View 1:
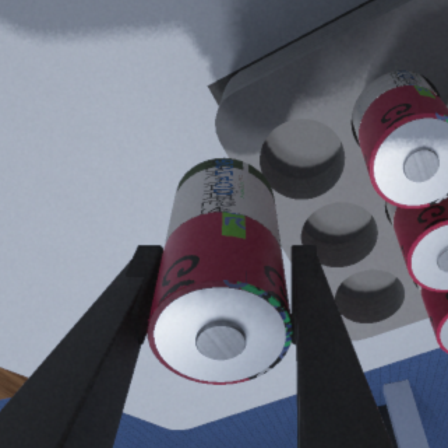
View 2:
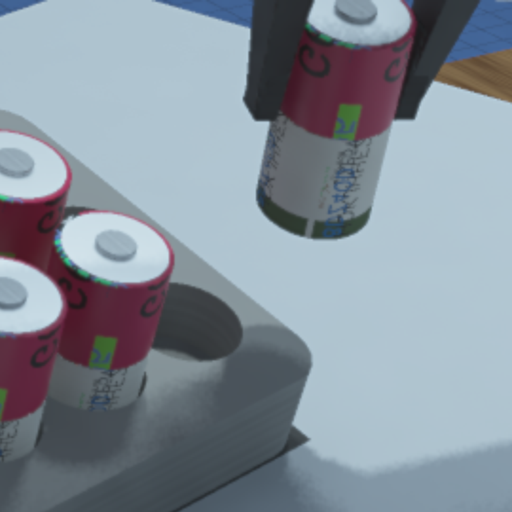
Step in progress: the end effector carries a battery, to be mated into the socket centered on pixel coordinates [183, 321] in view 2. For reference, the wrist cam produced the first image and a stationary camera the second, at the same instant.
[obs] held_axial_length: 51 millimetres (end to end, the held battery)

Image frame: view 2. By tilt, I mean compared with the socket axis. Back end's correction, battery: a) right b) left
a

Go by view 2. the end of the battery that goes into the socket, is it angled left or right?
right

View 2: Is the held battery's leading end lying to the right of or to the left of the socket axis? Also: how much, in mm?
right, 20.2 mm

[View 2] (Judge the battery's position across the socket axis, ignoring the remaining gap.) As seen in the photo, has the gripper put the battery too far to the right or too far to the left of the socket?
It has put it too far to the right.

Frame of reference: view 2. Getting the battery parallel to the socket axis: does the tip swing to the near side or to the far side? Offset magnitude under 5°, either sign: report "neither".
neither

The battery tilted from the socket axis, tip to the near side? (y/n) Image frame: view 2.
no

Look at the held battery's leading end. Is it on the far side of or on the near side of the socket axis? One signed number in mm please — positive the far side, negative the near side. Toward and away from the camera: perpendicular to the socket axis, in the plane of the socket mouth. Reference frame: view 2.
7.5

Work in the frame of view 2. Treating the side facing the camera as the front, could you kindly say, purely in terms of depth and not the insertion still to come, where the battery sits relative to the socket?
Behind it
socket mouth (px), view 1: (302, 161)
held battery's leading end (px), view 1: (225, 204)
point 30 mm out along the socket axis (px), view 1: (304, 206)
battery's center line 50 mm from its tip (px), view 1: (221, 338)
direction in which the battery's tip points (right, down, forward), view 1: [-0.09, -0.60, 0.79]
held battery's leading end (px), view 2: (312, 204)
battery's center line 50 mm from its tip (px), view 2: (355, 11)
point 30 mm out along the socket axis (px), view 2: (213, 216)
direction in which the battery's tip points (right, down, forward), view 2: [-0.17, 0.66, 0.73]
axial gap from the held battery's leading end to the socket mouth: 36.0 mm
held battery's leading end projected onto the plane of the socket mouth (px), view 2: (272, 328)
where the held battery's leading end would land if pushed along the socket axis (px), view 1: (236, 149)

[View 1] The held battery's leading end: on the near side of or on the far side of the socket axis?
near side

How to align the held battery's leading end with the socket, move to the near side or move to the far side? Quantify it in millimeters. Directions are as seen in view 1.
far side, 2.0 mm
